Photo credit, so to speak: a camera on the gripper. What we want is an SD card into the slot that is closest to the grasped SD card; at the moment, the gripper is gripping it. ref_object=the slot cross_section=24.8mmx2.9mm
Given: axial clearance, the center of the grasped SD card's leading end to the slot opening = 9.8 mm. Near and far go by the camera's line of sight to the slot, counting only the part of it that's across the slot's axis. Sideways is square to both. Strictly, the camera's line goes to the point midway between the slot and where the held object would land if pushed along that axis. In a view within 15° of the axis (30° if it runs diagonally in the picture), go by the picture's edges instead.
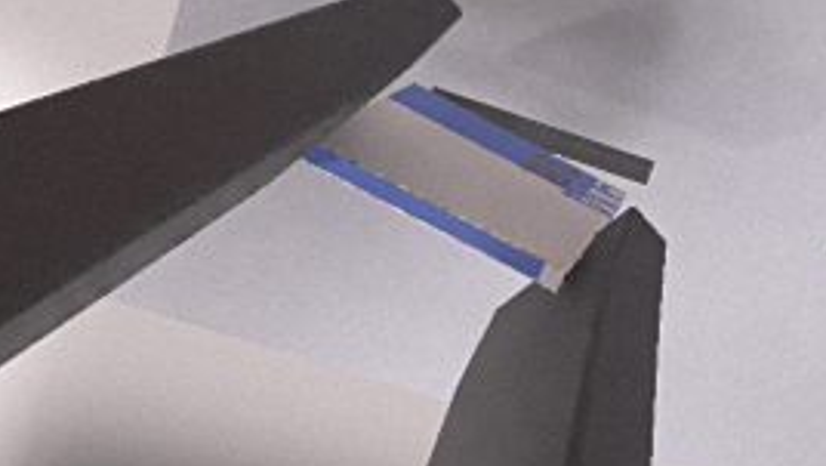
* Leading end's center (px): x=517, y=146
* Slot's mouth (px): x=541, y=136
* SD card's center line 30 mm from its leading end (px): x=438, y=210
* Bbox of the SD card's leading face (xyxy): [406, 82, 627, 210]
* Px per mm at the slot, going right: 9.4
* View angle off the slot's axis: 17.0 degrees
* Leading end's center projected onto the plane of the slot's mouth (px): x=526, y=120
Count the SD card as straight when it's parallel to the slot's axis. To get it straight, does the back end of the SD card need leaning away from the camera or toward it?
Away from the camera
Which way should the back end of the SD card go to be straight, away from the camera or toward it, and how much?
Away from the camera, 3.9 degrees.
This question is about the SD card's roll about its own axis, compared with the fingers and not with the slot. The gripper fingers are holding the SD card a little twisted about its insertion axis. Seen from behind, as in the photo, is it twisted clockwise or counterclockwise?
Counterclockwise
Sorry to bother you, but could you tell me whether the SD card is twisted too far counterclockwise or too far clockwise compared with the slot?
Clockwise
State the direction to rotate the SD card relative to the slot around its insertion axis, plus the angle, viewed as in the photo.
counterclockwise, 7.1°
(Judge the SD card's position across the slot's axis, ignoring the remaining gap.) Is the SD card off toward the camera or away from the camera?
toward the camera
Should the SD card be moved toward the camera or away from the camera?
away from the camera
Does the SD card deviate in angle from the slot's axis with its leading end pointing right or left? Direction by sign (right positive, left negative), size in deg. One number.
8.4
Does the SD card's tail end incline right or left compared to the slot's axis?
Left
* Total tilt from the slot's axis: 9.3 degrees
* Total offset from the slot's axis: 2.3 mm
